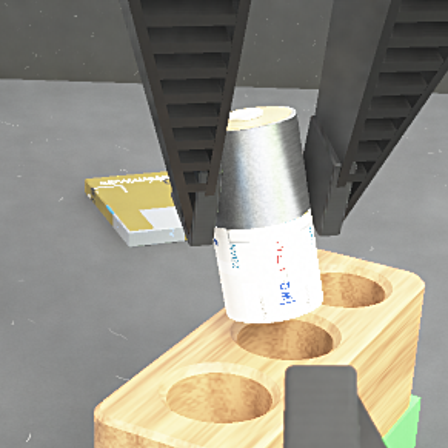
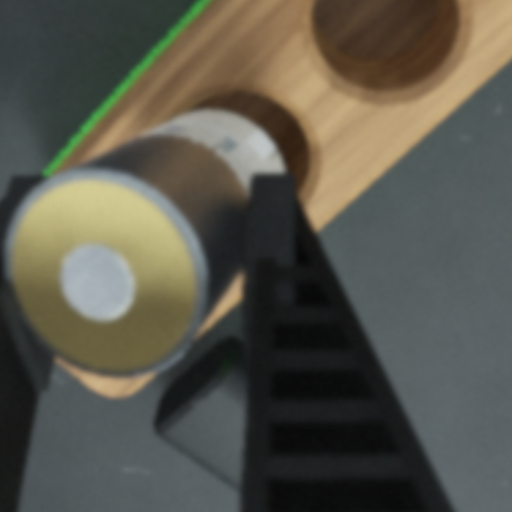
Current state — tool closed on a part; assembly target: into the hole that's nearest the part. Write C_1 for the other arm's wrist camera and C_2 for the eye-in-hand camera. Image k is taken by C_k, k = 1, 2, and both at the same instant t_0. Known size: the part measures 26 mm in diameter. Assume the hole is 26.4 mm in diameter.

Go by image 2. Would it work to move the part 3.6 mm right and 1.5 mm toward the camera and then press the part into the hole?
No. Swing the part's rear end 11.1° right and 7.0° away from the camera, pivoting on its tip. Then make that move, and push it straight in.
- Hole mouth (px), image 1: [285, 333]
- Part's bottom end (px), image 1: [274, 306]
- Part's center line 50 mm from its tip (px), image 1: [245, 117]
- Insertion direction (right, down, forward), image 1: [-0.07, 0.85, 0.53]
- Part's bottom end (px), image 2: [213, 183]
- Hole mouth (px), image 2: [239, 162]
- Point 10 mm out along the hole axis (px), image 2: [234, 183]
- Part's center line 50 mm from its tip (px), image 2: [99, 279]
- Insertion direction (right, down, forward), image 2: [0.00, -0.43, 0.90]
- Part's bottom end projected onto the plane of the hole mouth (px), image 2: [218, 165]
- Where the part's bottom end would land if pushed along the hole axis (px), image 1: [273, 335]
